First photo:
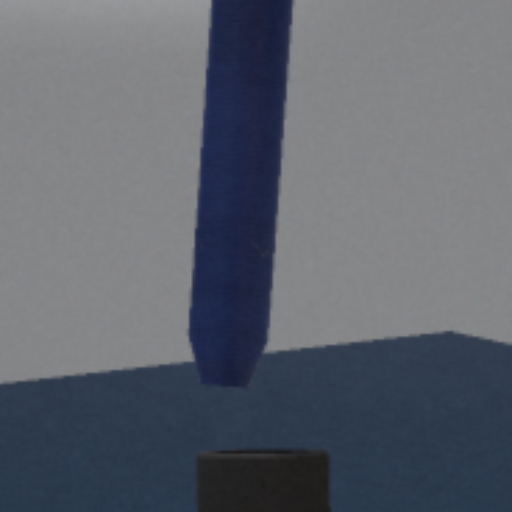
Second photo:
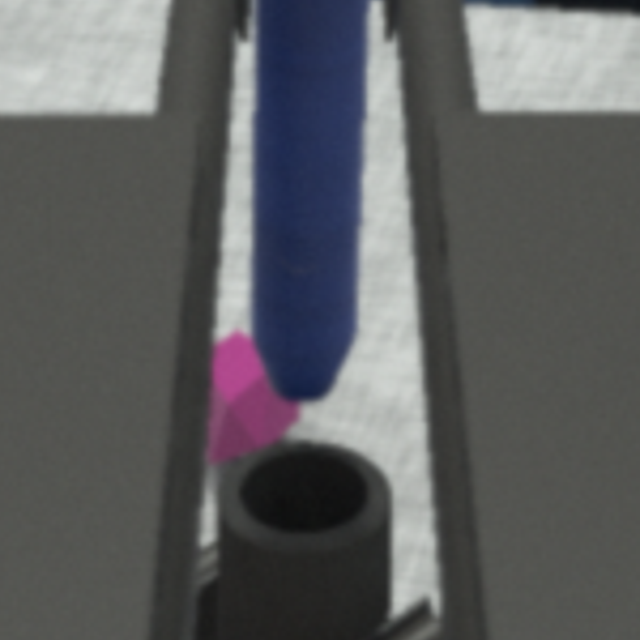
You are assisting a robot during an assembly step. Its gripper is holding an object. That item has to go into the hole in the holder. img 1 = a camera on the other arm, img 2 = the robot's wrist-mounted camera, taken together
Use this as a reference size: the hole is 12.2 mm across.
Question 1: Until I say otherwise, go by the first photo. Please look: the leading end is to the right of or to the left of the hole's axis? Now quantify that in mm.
5 mm left

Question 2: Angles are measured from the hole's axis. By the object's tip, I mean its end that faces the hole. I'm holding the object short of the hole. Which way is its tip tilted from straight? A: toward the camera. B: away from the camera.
B

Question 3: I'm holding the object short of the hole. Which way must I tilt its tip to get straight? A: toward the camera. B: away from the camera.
A

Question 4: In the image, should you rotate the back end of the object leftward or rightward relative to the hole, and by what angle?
Leftward, 5°

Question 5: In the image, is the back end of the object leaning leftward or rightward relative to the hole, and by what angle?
Rightward, 5°

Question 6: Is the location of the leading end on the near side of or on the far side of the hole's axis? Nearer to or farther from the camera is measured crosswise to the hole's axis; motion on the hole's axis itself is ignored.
far side

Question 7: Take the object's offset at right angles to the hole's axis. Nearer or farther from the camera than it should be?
farther
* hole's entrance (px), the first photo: x=262, y=451
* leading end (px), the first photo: x=224, y=385
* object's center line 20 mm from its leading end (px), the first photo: x=236, y=226
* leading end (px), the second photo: x=301, y=382
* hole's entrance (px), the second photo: x=304, y=491
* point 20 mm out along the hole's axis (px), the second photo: x=303, y=307
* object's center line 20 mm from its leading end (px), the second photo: x=306, y=208
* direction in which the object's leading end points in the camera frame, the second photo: [-0.02, 0.91, 0.42]
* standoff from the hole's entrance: 8 mm
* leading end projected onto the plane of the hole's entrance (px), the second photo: x=302, y=455
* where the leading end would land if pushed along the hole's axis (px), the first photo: x=225, y=451

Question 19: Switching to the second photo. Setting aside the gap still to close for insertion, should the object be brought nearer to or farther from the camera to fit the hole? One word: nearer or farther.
nearer

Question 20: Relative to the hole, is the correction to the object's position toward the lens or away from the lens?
Toward the lens
